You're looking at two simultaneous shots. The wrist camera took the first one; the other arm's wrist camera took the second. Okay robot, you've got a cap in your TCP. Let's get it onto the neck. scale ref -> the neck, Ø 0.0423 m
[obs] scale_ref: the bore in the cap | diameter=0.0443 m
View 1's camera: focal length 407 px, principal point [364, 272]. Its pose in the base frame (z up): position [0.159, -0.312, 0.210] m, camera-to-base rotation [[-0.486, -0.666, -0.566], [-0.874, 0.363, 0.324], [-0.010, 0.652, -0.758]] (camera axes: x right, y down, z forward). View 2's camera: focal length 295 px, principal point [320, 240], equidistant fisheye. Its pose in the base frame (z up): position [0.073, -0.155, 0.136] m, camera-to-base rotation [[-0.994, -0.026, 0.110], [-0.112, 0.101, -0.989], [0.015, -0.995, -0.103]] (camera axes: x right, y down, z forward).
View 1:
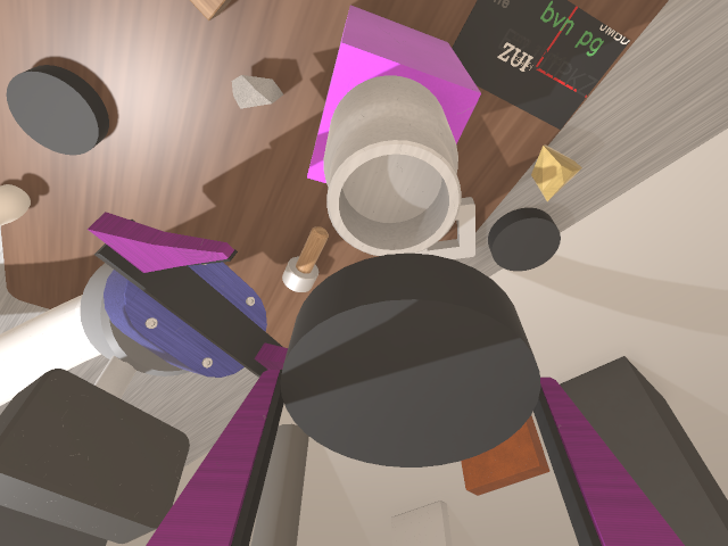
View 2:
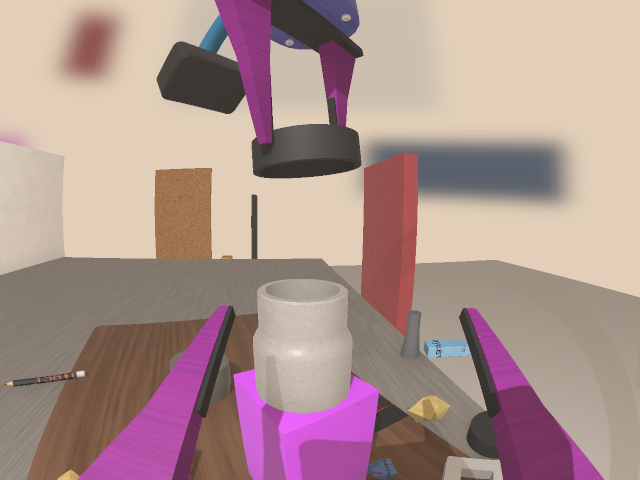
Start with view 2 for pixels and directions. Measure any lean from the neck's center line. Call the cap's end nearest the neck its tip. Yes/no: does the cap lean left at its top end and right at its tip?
yes

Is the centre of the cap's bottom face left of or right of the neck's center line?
right

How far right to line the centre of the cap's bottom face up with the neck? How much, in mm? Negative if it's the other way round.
-1.6

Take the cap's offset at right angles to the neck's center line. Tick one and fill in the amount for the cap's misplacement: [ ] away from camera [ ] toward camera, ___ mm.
Toward camera, 1.2 mm

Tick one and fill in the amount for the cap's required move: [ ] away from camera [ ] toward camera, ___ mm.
Away from camera, 1.2 mm

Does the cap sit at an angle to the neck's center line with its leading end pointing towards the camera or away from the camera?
towards
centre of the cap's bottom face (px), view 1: [405, 346]
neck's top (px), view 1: [393, 206]
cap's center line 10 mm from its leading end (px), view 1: [406, 383]
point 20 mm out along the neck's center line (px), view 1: [397, 244]
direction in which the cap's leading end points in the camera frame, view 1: [0.05, -0.58, 0.81]
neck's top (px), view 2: [302, 288]
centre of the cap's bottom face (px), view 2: [307, 170]
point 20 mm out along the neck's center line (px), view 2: [302, 246]
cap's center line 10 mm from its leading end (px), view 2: [305, 148]
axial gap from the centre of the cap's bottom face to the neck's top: 54.2 mm
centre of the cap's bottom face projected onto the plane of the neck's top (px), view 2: [306, 289]
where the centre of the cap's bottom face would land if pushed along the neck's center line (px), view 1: [393, 211]

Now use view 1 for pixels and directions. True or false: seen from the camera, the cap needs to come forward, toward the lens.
True

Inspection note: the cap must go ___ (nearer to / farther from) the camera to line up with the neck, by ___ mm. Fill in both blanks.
Nearer to, 2.0 mm
